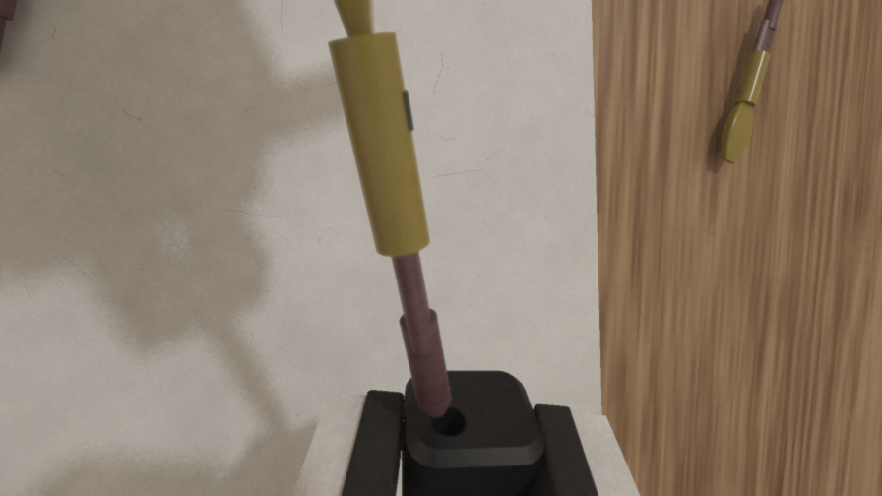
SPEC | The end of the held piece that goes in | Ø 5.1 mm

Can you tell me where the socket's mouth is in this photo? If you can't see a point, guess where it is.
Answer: (448, 419)
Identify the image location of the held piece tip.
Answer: (436, 410)
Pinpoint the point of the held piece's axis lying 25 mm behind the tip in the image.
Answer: (407, 266)
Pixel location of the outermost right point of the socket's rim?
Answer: (465, 422)
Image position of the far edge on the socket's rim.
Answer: (449, 406)
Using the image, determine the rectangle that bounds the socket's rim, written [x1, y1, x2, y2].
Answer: [431, 406, 465, 435]
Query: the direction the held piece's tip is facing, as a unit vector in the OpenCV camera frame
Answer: [0.14, 0.90, 0.42]
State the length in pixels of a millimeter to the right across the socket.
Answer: 6.4
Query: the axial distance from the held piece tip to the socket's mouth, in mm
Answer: 3 mm
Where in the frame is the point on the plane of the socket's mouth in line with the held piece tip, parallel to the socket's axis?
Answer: (435, 422)
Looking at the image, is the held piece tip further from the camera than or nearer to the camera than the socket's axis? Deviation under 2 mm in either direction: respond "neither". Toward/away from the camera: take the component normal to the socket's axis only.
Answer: neither
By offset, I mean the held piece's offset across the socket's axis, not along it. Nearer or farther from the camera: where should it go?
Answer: farther
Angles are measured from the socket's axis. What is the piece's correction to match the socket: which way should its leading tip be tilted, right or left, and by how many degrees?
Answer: Left, 13 degrees
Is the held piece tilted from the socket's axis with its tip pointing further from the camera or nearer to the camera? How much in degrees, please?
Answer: 0°
